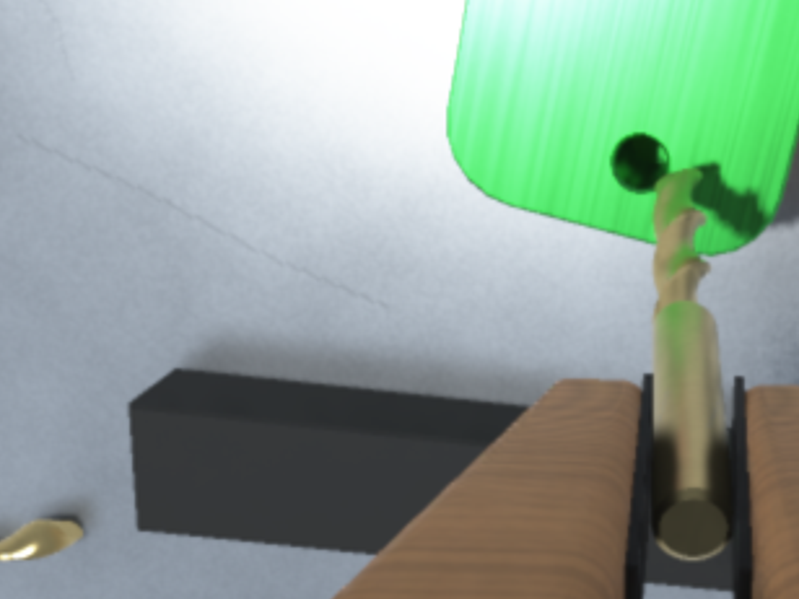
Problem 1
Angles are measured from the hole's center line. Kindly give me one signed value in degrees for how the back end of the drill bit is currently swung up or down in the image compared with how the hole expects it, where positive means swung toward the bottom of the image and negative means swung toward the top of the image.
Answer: +8°
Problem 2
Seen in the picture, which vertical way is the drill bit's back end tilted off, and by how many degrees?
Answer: Down, 8°
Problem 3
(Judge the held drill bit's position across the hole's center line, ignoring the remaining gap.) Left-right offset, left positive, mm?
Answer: -5.0 mm
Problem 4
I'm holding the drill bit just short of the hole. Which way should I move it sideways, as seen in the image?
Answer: Left.
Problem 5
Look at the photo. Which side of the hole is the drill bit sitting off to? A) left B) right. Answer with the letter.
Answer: B
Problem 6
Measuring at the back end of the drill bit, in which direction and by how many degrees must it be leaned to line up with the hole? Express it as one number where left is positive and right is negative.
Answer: +5°
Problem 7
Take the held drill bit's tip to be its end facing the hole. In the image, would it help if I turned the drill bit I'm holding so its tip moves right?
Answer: Yes
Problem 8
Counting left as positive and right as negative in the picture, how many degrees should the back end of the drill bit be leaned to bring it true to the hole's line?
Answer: 5°
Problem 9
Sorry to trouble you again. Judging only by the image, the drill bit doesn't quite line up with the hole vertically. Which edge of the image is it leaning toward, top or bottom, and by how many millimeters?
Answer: Bottom, 0.9 mm
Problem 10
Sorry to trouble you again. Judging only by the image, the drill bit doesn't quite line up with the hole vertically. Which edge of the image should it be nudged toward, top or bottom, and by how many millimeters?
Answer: Top, 0.9 mm
